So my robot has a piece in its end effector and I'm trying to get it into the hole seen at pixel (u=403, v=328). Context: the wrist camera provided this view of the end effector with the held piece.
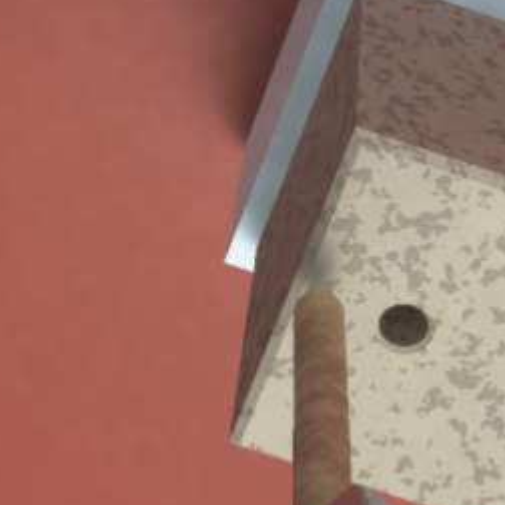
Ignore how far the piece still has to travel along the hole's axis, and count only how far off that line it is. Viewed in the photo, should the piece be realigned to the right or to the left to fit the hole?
Right

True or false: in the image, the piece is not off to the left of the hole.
False

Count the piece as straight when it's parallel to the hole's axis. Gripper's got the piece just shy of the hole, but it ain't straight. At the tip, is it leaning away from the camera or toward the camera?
Away

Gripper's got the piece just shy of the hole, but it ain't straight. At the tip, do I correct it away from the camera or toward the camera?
Toward

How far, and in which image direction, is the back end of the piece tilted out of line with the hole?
3° to the right

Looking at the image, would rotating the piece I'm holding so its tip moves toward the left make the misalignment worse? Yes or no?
Yes

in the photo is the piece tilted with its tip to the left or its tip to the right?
left

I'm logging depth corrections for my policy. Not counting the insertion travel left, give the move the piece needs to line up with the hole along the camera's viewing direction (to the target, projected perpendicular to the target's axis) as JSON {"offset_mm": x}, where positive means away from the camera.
{"offset_mm": 5}

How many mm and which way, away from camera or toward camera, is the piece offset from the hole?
5 mm toward the camera.
